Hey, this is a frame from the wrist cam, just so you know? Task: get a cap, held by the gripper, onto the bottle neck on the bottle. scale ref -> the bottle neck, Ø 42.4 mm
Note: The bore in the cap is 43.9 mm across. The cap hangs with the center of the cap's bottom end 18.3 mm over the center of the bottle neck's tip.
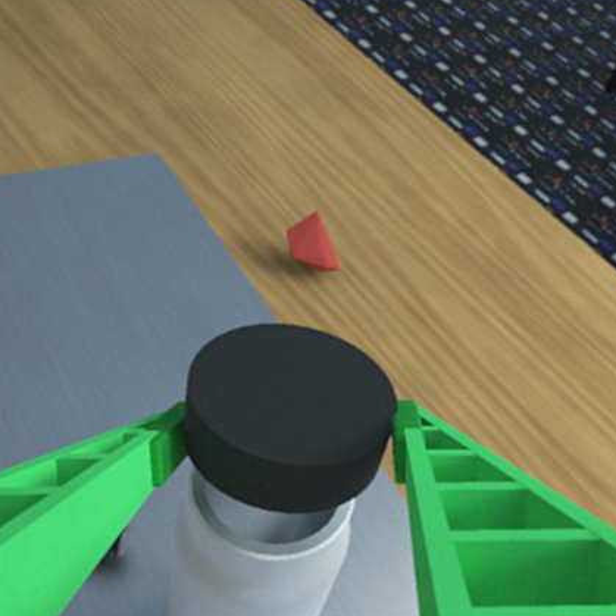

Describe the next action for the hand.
Tilt the cap's rear end 9° toward the camera, pivoting on its lower end. Move the cap 1.6 mm toward the camera. Then guide it straight on.
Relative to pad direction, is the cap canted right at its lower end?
No
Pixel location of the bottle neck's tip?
[274, 482]
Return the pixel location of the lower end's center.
[285, 436]
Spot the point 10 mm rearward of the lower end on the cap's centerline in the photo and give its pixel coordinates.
[292, 405]
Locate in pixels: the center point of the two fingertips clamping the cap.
[297, 419]
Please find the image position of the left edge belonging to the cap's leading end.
[186, 414]
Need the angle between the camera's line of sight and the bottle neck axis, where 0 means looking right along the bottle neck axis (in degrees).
32
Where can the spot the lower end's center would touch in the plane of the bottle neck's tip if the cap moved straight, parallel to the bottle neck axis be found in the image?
[275, 477]
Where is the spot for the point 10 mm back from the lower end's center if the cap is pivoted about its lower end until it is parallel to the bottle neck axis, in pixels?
[291, 411]
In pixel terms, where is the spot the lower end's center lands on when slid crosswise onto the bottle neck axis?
[284, 441]
